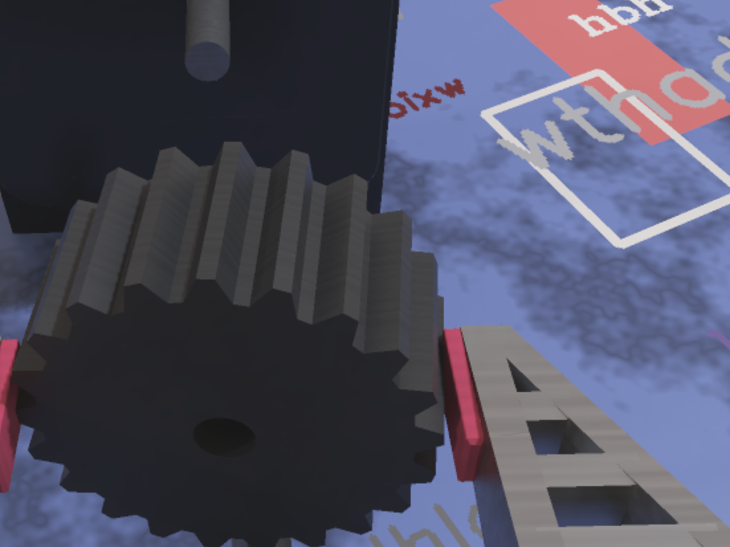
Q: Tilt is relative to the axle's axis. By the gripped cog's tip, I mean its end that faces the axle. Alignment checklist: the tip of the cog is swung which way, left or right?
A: right

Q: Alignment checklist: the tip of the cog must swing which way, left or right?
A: left

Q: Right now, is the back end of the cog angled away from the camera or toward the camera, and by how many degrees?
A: Toward the camera, 2 degrees

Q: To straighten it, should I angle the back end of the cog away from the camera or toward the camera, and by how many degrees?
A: Away from the camera, 2 degrees

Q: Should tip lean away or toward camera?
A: toward

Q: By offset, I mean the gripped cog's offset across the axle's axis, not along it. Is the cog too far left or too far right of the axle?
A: right

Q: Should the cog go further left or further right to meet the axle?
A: left

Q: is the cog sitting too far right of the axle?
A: yes
